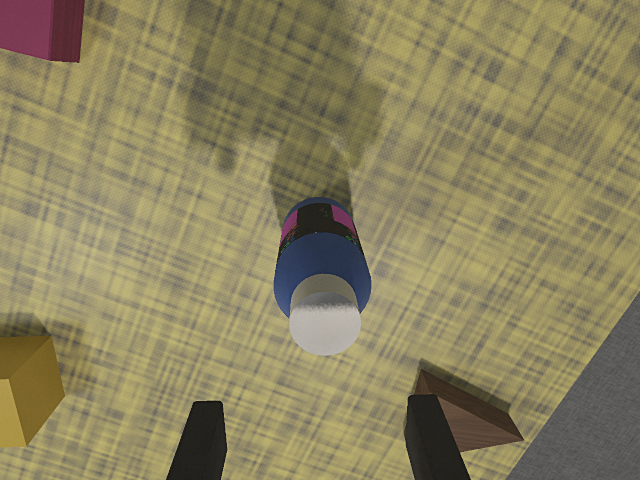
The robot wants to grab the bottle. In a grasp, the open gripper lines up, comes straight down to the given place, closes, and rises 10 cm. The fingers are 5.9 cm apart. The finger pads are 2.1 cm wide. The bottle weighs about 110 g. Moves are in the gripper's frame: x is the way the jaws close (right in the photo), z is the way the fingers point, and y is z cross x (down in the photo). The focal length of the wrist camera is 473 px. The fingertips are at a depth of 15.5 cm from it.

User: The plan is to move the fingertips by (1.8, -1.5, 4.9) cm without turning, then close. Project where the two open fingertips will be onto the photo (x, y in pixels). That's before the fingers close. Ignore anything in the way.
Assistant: (285, 311) and (426, 308)

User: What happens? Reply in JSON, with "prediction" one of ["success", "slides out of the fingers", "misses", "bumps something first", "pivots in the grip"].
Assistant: {"prediction": "success"}
